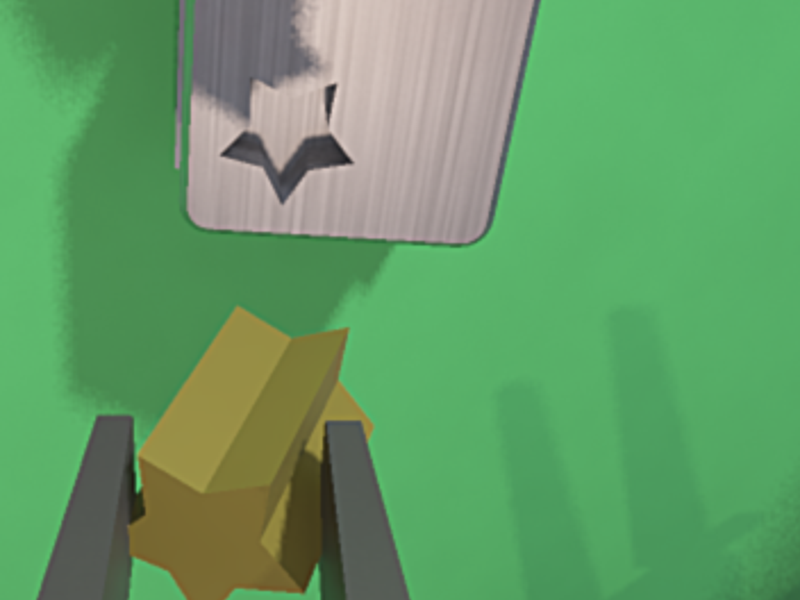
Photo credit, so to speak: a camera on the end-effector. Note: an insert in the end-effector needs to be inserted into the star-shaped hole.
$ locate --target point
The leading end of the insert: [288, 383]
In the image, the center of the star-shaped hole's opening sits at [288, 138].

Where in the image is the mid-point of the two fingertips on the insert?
[228, 467]

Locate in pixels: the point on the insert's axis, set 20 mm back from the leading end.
[239, 474]

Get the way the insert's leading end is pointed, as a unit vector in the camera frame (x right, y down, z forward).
[0.32, -0.58, 0.75]

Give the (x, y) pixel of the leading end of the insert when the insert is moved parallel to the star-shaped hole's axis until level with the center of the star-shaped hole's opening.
[277, 151]

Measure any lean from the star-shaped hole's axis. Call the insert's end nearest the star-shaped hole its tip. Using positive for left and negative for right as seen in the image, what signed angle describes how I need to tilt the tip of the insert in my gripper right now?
18°

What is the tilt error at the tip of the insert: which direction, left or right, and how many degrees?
Right, 18°

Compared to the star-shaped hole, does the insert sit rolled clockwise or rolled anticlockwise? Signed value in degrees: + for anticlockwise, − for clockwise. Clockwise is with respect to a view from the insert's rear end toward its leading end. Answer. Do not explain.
+2

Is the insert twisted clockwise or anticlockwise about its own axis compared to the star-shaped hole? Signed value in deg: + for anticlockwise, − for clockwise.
+2

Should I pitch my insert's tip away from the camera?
No.

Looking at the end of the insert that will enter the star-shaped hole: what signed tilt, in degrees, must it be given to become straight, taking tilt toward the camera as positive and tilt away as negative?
2°

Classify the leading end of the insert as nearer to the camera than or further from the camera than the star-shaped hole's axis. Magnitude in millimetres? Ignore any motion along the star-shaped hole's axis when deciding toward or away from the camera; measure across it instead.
Further, 2 mm

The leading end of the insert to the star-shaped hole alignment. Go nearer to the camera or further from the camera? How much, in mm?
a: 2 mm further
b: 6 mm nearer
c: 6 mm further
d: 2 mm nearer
d

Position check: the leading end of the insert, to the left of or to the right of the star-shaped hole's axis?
Left
